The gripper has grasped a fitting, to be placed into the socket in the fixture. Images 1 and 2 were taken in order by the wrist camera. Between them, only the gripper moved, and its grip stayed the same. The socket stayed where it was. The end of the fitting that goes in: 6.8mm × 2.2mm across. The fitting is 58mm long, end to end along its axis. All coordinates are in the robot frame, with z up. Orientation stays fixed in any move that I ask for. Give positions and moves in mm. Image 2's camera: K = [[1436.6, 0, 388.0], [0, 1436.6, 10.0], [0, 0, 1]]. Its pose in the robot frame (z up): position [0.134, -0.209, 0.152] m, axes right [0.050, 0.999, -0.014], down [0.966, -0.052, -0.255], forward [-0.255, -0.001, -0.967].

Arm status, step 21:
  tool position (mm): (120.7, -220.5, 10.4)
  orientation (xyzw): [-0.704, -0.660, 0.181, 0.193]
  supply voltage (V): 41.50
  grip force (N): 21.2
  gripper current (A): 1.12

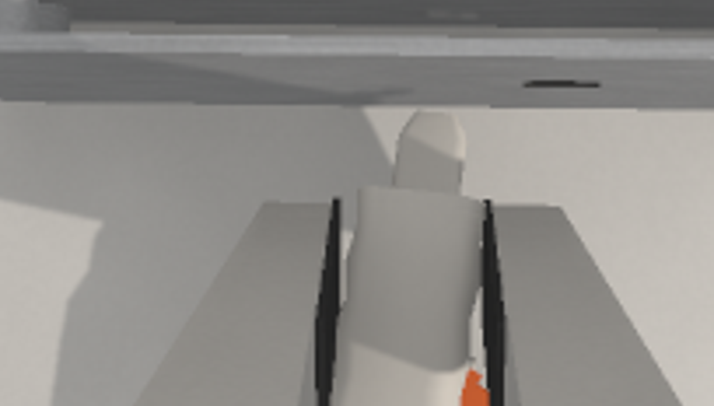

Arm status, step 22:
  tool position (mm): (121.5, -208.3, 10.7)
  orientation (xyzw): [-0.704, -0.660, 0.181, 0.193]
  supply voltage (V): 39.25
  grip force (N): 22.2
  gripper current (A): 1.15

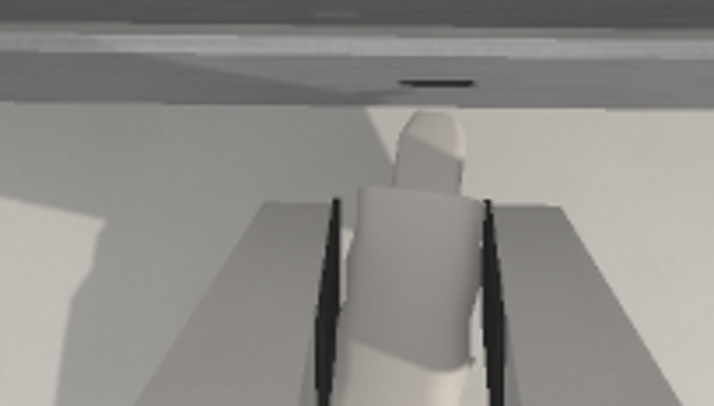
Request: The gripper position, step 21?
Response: (120.7, -220.5, 10.4)
